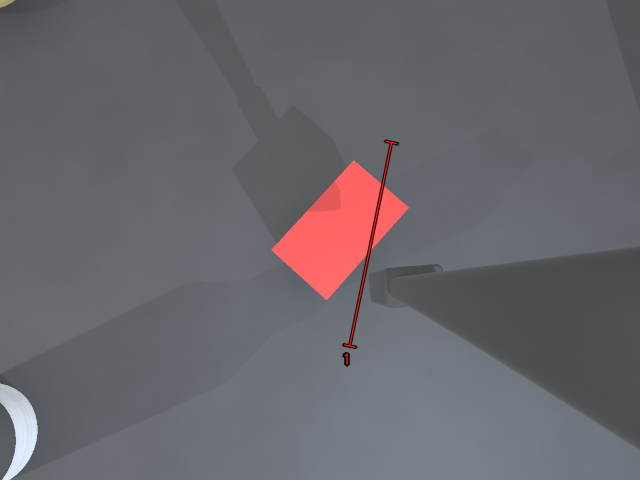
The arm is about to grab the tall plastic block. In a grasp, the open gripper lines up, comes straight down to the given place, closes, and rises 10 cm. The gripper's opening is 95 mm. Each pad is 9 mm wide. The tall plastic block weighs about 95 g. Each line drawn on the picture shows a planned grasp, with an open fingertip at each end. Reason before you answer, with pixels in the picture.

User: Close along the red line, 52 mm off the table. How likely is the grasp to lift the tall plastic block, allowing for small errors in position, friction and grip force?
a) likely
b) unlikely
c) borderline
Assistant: Open fingertips: (349, 346) and (391, 142)
Way in: clear.
The fingers overlap it by 25 mm from their tips.
They meet a corner or a slope.
That's too steep for friction to hold.
Answer: b
